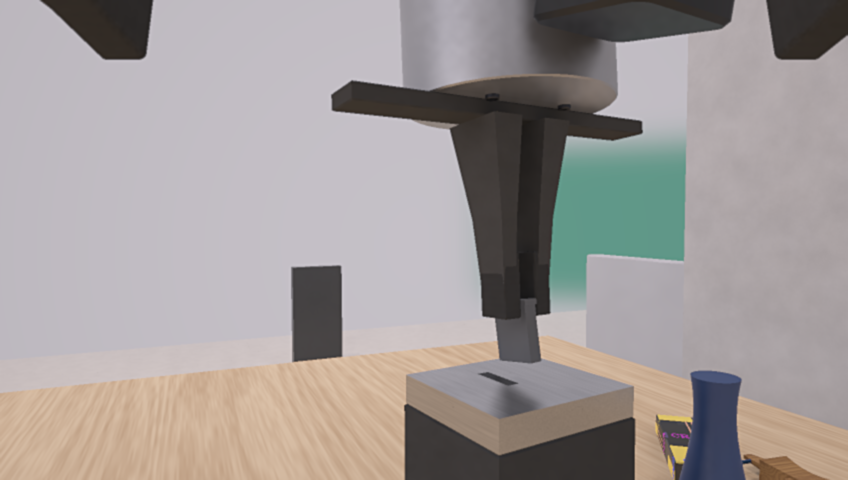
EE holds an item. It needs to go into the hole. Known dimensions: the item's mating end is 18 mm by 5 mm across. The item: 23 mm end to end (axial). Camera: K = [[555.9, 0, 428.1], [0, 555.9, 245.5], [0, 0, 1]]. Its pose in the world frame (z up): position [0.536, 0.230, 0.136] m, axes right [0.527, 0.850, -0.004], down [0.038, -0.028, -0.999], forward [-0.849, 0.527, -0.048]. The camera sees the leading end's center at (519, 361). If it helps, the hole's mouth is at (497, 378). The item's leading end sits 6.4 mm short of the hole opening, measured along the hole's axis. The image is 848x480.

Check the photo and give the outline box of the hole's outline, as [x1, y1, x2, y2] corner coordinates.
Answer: [477, 371, 519, 385]

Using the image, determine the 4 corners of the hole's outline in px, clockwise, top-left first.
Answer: (477, 373), (488, 371), (519, 383), (508, 385)

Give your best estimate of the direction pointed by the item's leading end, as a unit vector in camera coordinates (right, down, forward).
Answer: [0.11, 0.99, -0.07]

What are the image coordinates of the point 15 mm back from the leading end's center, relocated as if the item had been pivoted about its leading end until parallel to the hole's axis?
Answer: (520, 321)

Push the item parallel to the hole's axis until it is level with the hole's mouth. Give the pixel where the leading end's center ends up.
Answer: (519, 378)

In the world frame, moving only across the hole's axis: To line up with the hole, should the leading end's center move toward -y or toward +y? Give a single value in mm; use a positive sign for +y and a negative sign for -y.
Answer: -7

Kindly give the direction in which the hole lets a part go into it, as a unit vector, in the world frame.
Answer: [0.00, 0.00, -1.00]

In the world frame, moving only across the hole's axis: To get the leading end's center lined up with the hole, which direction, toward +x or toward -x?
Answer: -x

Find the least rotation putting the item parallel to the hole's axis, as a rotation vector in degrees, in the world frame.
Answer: [-2, 9, 0]

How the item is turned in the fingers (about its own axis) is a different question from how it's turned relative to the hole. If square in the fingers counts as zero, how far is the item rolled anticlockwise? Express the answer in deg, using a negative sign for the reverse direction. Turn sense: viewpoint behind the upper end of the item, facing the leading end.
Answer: 0

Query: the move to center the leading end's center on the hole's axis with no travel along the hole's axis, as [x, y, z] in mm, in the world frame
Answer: [-4.1, -7.3, 0.0]

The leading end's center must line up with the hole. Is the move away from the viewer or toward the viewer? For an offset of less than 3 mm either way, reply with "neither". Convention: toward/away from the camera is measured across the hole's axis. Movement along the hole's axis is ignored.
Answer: neither

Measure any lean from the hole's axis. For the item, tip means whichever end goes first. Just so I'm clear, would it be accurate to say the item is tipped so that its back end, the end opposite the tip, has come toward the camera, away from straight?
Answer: No

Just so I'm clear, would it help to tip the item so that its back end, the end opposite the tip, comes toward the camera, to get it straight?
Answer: Yes

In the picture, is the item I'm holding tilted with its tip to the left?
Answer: No
